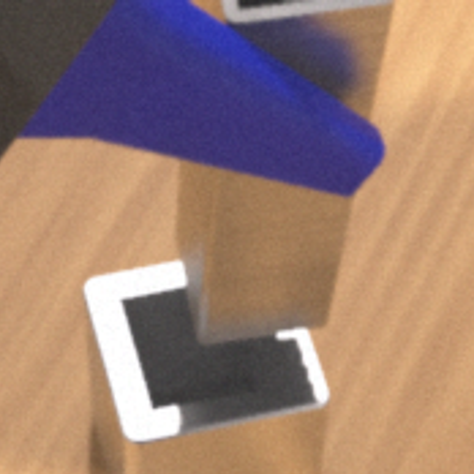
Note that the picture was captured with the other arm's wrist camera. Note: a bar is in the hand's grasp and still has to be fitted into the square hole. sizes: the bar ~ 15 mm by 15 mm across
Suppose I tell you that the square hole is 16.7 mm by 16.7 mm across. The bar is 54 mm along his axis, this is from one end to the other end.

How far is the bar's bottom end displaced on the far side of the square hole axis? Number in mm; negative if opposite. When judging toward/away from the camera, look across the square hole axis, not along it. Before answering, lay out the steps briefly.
Tip at (251, 277), square hole at (204, 339)
Gap along the axis ≈ 8.9 mm
Pushed straight in, it lands at (249, 327)
Its miss has a component of 13.7 px to the far side
Scale that way ≈ 6.93 px/mm
Offset = 13.7 / 6.93 = 2.0 mm
Answer: 2.0

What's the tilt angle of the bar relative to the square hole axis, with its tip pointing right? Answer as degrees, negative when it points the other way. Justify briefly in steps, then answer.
Tip at (251, 277)
30 mm back along its center line: (273, 112)
If it were straight, that would be at (260, 77)
The difference has a component of 13.5 px right
At about 10.22 px/mm, that's 13.5 / 10.22 = 1.3 mm
Its tail end leans asin(1.3 / 30) = 2° that way, so its tip points left
Answer: -2

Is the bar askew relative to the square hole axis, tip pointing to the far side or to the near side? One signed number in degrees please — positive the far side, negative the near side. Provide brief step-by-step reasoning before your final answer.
Tip at (251, 277)
30 mm back along its center line: (273, 112)
If it were straight, that would be at (260, 77)
The difference has a component of 32.3 px to the near side
At about 7.66 px/mm, that's 32.3 / 7.66 = 4.2 mm
Its tail end leans asin(4.2 / 30) = 8° that way, so its tip points to the far side
Answer: 8

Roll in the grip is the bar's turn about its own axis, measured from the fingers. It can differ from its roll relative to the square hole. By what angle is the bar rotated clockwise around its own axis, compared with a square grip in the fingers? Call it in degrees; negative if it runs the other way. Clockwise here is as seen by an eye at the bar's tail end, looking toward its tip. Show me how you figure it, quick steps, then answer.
Across its tip, its midline runs from (185, 286) to (316, 268)
Square in the fingers, that would run from (185, 286) to (316, 268)
So it's rolled about 0°
Answer: 0
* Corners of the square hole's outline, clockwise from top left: (117, 297), (256, 270), (293, 383), (151, 411)
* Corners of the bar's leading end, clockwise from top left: (173, 229), (303, 211), (330, 326), (198, 345)
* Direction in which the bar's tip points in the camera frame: [-0.05, 0.31, 0.95]
